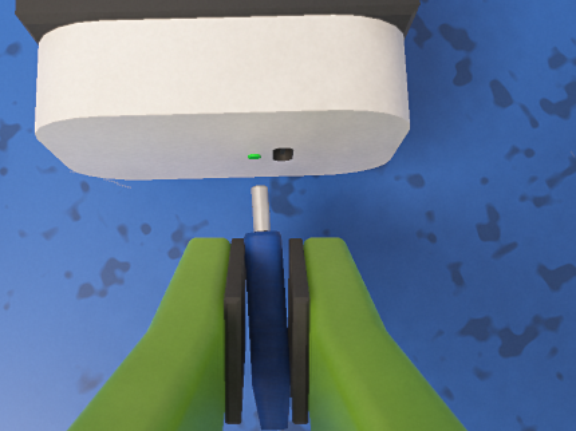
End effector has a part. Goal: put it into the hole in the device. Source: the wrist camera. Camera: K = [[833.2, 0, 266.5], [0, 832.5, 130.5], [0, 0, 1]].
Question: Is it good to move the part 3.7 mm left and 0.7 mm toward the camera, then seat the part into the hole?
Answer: Not yet. That move goes the wrong way. Tilt the part's rear end 2° left, pivoting on its tip. Move the part 3.7 mm right and 0.7 mm toward the camera. Then push it straight in.
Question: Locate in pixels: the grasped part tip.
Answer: (259, 190)
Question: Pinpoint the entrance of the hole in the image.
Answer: (282, 154)
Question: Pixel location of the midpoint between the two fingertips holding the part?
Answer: (266, 291)
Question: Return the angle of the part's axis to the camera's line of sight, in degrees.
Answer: 79°
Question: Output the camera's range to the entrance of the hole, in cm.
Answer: 12.7 cm
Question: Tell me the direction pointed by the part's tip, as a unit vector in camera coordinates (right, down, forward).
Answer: [-0.06, -0.96, 0.26]
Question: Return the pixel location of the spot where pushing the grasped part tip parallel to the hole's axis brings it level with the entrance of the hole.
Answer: (258, 156)
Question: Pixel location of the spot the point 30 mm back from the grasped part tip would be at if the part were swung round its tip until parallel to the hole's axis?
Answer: (264, 397)
